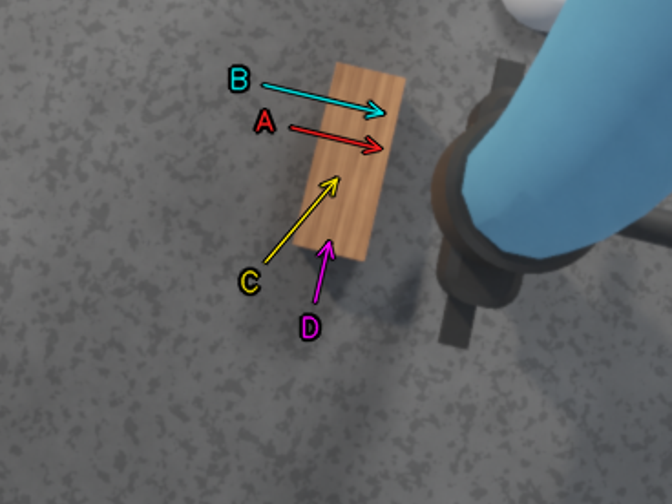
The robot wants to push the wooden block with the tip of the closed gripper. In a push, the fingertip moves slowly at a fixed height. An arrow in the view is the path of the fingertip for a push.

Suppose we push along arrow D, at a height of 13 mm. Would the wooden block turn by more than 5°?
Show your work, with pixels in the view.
The push goes from [315, 302] to [329, 242].
In the view, it goes mostly up.
The center of mass is at [349, 163].
The push's line passes through the center of mass.
Pushing up, through the center of mass, slides it with almost no turn.
Answer: No.
